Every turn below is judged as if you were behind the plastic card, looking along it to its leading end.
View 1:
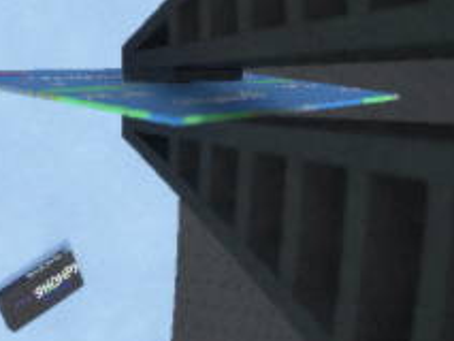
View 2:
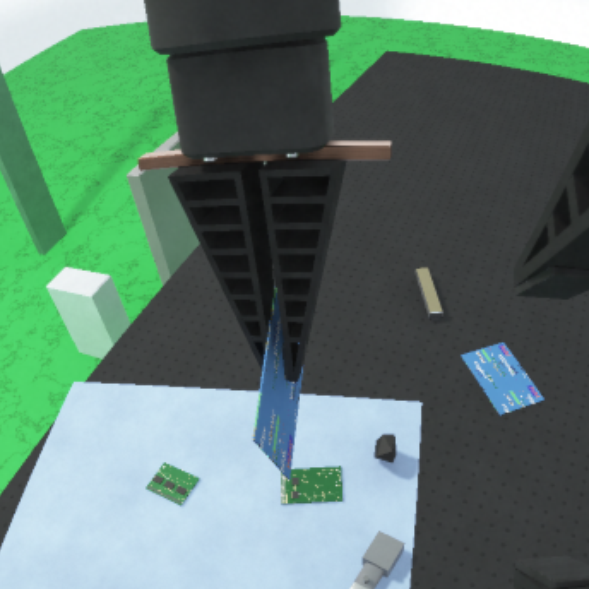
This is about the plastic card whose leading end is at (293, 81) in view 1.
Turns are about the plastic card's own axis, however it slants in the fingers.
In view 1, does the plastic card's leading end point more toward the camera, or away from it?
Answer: away

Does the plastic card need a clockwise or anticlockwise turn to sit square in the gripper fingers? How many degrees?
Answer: 7° anticlockwise
